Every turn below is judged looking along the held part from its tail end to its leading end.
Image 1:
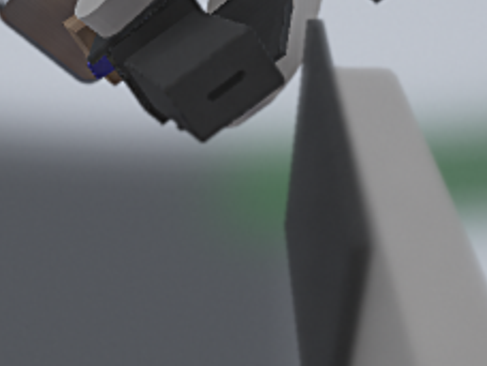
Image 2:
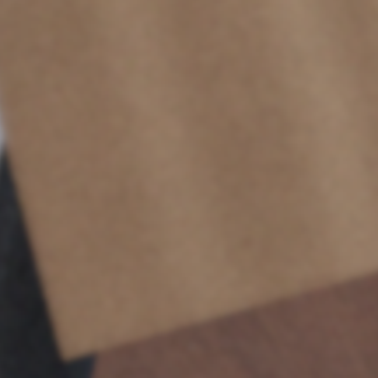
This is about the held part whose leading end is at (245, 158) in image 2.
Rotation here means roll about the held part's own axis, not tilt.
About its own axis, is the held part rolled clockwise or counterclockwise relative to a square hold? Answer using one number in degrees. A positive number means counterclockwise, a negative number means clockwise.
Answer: 17.2
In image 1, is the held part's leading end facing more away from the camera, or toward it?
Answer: Toward
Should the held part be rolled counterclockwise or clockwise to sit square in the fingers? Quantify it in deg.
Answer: Clockwise, 17.2°
